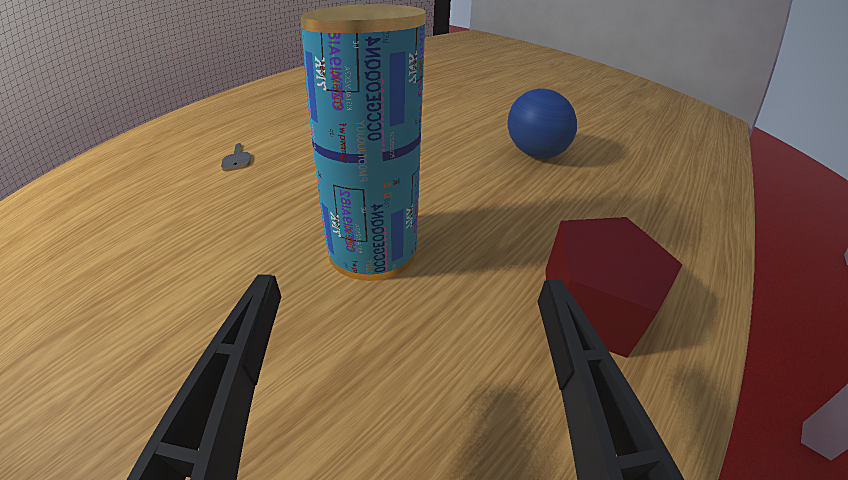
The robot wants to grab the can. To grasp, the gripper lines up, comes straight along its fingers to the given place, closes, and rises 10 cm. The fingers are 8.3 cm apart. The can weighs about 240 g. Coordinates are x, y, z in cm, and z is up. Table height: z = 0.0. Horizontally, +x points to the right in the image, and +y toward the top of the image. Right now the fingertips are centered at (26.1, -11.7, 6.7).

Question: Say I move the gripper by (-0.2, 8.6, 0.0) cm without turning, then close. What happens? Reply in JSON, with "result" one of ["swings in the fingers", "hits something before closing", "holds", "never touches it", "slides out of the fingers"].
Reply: {"result": "hits something before closing"}

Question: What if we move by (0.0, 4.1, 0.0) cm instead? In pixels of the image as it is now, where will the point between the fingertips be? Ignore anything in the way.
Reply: (412, 211)

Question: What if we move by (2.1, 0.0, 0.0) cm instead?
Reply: (479, 291)

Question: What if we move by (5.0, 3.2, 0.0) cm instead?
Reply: (544, 229)

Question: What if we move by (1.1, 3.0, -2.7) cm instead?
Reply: (437, 282)
